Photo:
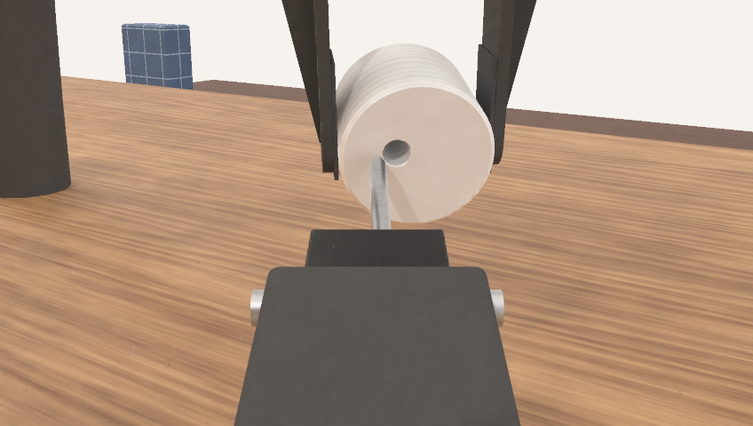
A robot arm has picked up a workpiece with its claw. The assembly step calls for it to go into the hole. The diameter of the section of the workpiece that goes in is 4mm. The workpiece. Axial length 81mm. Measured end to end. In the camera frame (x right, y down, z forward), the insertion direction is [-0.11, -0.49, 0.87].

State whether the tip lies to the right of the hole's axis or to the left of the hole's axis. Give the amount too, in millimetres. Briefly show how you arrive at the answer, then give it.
Tip at (377,155), hole at (396,153)
Gap along the axis ≈ 0.2 mm
Pushed straight in, it lands at (377,154)
Its miss has a component of 19.5 px to the left
Scale that way ≈ 4.11 px/mm
Offset = 19.5 / 4.11 = 4.7 mm
Answer: 4.7 mm left

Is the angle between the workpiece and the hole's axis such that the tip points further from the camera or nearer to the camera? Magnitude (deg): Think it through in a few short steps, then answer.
If it were straight, the workpiece would be seen about 26° from end-on
It's seen about 25° from end-on
Its rear end leans 26 - 25 = 1° nearer to the camera, so its tip points further from the camera
Answer: 1° further

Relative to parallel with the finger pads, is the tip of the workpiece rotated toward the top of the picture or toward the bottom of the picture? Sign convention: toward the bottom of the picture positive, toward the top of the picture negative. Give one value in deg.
0

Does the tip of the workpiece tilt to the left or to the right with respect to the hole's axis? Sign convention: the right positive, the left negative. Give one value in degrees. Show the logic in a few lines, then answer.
Tip at (377,155)
30 mm back along its center line: (380,216)
If it were straight, that would be at (392,216)
The difference has a component of 11.2 px to the left
At about 4.8 px/mm, that's 11.2 / 4.8 = 2.3 mm
Its rear end leans asin(2.3 / 30) = 4° that way, so its tip points to the right
Answer: 4
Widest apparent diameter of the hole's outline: 28 px
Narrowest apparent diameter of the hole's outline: 25 px
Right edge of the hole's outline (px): (410,149)
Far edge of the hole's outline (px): (400,165)
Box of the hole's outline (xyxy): [382, 140, 410, 166]
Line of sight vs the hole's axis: 26°
